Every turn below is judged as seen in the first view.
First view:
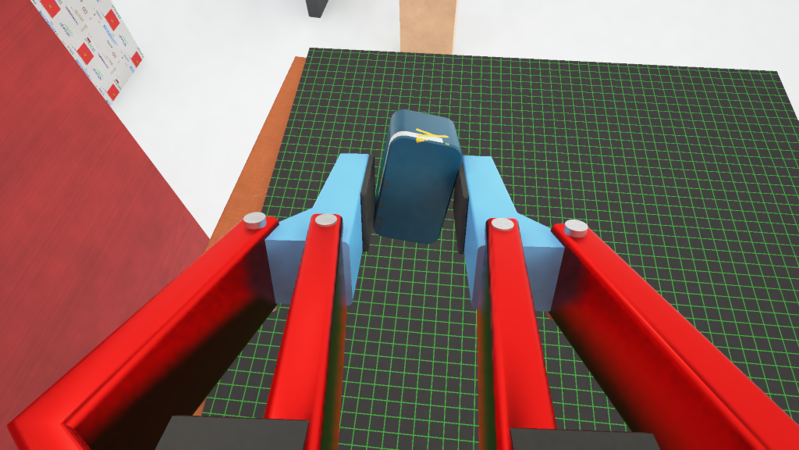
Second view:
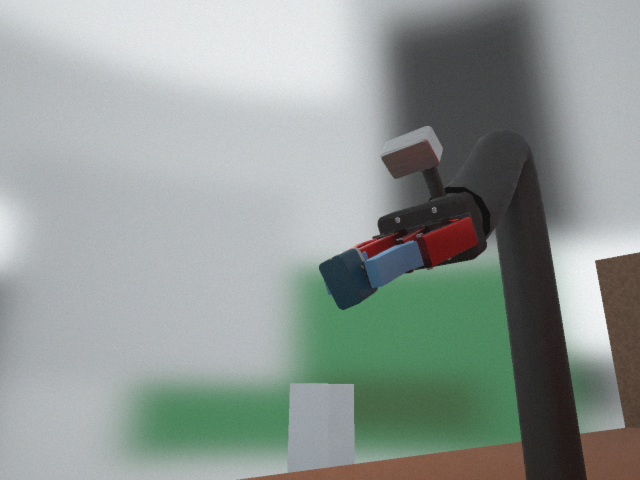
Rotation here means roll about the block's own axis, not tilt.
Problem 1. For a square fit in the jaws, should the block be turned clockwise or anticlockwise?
Anticlockwise
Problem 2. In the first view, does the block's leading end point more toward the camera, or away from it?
Away
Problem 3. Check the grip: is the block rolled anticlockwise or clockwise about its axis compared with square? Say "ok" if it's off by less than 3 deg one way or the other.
Clockwise
